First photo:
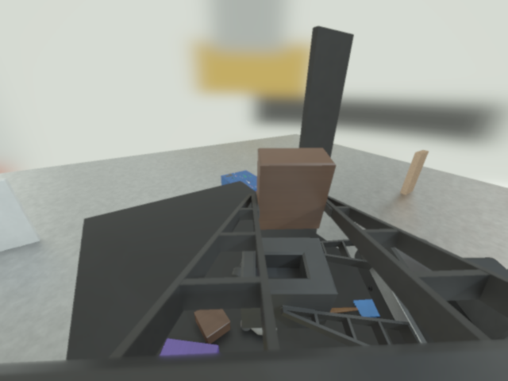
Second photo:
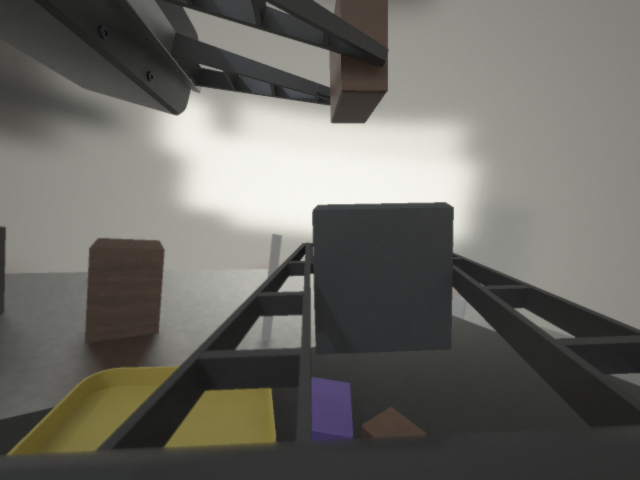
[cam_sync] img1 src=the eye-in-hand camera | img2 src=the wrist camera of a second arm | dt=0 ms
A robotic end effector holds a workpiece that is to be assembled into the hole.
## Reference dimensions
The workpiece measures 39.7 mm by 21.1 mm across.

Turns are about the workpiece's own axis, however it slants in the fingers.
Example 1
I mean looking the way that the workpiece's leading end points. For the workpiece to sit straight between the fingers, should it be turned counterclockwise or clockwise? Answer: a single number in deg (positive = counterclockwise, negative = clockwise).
0
